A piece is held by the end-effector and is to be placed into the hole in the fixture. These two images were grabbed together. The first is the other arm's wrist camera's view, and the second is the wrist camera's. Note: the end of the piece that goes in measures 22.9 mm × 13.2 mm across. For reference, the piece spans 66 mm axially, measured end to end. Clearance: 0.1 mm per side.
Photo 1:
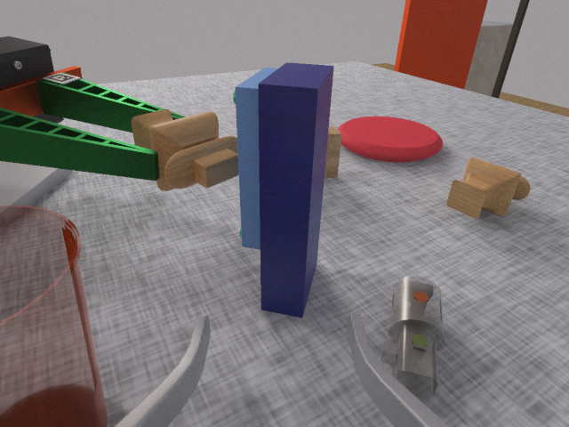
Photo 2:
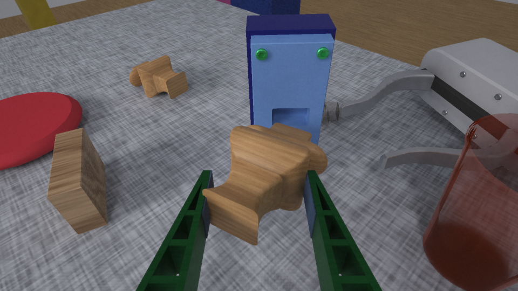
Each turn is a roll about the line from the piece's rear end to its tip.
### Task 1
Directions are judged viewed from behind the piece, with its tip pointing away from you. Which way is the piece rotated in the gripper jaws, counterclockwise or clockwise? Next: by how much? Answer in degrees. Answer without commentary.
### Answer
Clockwise, 1.1°

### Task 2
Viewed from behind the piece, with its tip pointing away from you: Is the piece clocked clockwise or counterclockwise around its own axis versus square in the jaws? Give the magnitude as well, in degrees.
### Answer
Clockwise, 1.1°

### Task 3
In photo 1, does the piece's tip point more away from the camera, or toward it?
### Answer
Toward
